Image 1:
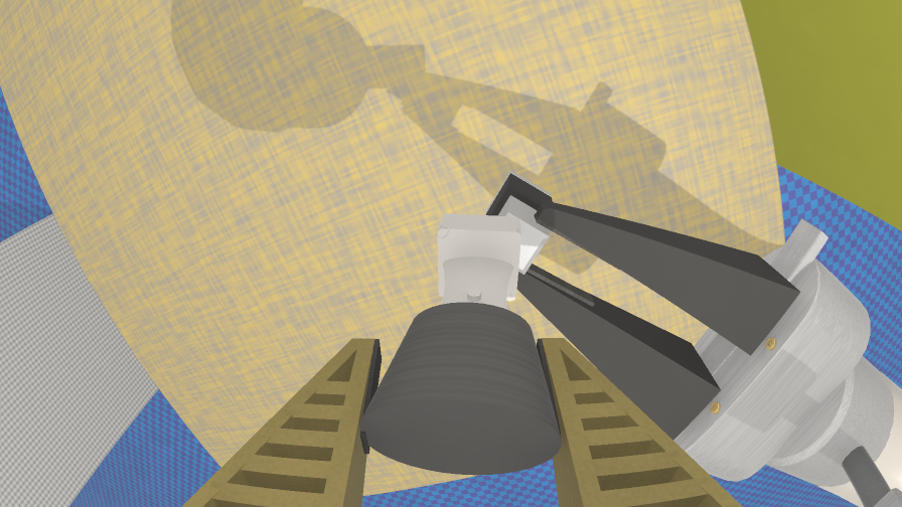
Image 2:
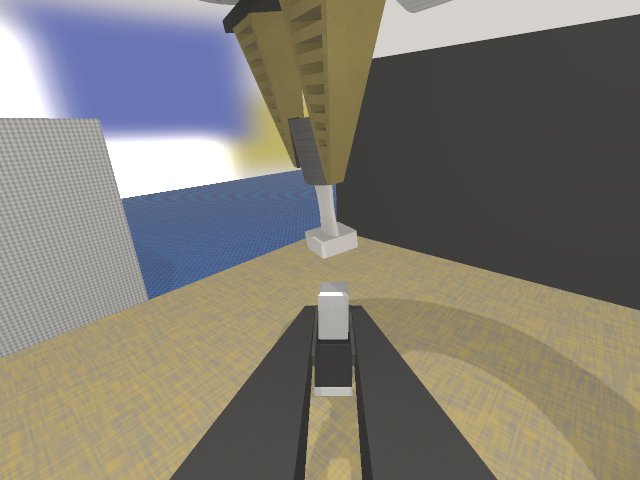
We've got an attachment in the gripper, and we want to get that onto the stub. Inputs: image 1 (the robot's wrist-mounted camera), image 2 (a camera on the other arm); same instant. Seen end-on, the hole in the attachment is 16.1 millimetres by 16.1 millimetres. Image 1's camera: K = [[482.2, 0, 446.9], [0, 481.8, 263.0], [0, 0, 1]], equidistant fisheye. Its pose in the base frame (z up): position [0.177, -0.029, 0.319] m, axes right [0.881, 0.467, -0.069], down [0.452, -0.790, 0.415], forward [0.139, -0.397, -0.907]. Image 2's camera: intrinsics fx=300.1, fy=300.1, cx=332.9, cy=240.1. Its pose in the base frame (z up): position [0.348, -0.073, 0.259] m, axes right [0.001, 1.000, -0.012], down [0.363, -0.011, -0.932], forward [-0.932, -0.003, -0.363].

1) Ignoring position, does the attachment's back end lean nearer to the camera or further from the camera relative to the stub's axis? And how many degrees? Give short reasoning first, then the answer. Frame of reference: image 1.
If it were straight, the attachment would be seen about 20° from end-on
It's seen about 30° from end-on
Its back end leans 30 - 20 = 10° further from the camera, so its leading end points nearer to the camera
So: further, 10 deg

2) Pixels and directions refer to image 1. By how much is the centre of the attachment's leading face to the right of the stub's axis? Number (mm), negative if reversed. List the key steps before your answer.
Leading end at (480, 249), stub at (516, 245)
Gap along the axis ≈ 17.9 mm
Pushed straight on, it lands at (485, 229)
Its miss has a component of 33.1 px to the left
Scale that way ≈ 3.26 px/mm
Offset = 33.1 / 3.26 = 10.2 mm
So: -10.2

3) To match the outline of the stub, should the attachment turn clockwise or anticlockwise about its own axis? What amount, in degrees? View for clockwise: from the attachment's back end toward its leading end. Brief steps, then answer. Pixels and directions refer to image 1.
Across its leading end, its midline runs from (442, 247) to (518, 251)
Matched to the stub, that would run from (446, 232) to (512, 265)
So it's rolled about 27° anticlockwise
So: clockwise, 27 deg

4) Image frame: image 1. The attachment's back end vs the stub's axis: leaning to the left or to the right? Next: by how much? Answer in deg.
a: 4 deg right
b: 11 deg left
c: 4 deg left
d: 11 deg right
a

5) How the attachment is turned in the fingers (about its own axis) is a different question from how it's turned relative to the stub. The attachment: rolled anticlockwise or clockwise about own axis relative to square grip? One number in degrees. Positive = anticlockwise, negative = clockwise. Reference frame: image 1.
0

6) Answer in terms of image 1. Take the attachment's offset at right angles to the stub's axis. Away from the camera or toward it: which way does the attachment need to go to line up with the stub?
away
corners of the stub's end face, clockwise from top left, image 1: (509, 220), (542, 239), (522, 270), (490, 251)
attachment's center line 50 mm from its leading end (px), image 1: (465, 381)
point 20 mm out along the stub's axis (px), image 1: (514, 269)
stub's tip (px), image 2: (333, 286)
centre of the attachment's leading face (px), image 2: (332, 247)
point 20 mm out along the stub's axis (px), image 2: (333, 249)
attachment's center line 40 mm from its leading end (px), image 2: (320, 170)
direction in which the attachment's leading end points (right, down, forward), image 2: [0.13, 0.92, 0.38]
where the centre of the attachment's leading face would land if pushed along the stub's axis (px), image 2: (332, 278)

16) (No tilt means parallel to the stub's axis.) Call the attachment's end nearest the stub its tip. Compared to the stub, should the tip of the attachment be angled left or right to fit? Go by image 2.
Left.

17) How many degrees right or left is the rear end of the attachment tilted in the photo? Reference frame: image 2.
8° left.
